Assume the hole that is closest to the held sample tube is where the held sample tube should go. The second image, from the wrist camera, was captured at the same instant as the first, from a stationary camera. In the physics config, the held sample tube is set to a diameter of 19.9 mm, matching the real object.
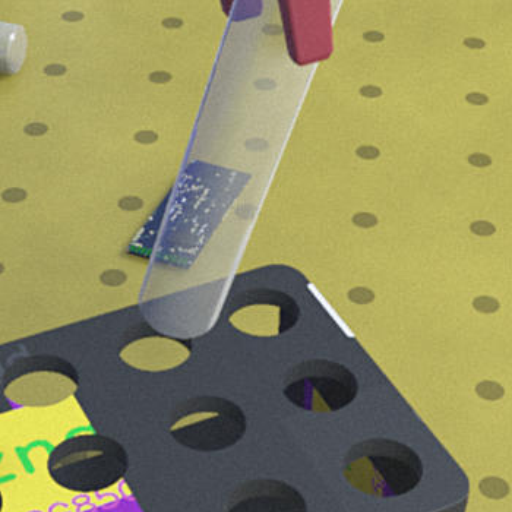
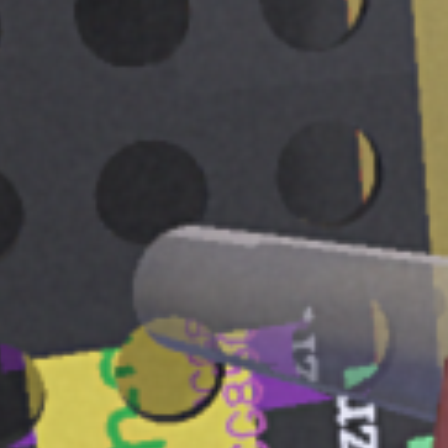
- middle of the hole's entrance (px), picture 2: (152, 195)
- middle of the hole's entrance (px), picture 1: (207, 422)
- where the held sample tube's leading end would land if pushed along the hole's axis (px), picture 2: (156, 240)
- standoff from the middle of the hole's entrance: 42.6 mm
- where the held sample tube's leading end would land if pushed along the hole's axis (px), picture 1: (177, 432)
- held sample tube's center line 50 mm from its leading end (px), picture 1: (222, 181)
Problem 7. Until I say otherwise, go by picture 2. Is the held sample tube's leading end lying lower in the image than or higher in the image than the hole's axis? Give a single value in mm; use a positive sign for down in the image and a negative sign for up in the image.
8.3
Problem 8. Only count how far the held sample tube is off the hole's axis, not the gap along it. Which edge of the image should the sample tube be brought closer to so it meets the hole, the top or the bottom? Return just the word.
top
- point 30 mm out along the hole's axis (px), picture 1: (208, 335)
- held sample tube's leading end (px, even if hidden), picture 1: (178, 305)
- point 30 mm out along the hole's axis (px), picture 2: (173, 223)
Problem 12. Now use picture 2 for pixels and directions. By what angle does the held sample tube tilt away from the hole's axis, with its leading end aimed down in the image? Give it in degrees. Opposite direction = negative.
5
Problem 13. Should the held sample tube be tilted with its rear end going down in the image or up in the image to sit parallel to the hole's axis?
down
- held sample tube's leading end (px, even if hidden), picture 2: (188, 288)
